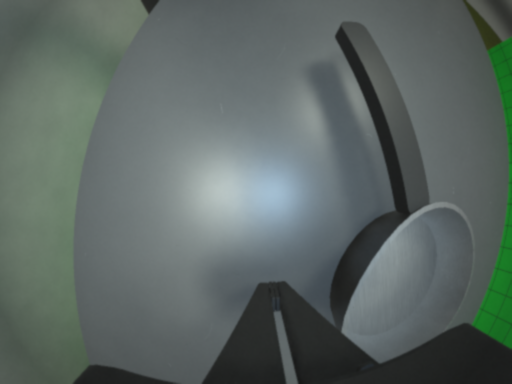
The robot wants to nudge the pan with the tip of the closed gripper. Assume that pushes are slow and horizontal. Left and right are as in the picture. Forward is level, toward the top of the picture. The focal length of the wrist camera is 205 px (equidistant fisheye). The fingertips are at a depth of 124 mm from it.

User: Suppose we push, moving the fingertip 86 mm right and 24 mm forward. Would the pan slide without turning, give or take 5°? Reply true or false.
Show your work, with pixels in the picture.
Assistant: The push goes from [272, 287] to [387, 244].
In the picture, it goes mostly right.
The center of mass is at [403, 275].
The push's line passes above the center of mass.
Pushing right, above the center of mass, turns it clockwise.
Answer: false

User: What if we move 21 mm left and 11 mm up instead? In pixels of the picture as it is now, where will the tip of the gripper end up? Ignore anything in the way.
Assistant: [239, 295]

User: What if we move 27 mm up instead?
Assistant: [276, 309]

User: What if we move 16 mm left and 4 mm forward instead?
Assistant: [247, 282]

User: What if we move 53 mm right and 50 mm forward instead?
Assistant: [352, 210]

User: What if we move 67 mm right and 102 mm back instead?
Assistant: [340, 371]
